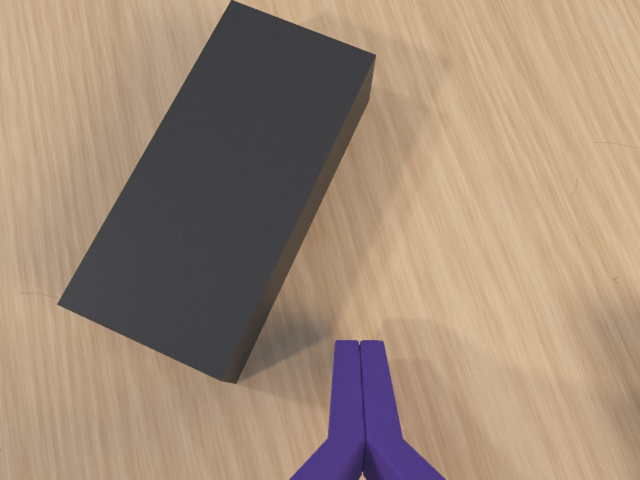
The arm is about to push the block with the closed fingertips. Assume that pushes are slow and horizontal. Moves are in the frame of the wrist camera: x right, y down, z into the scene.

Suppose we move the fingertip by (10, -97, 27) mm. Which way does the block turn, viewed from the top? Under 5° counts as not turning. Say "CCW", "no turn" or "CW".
no turn
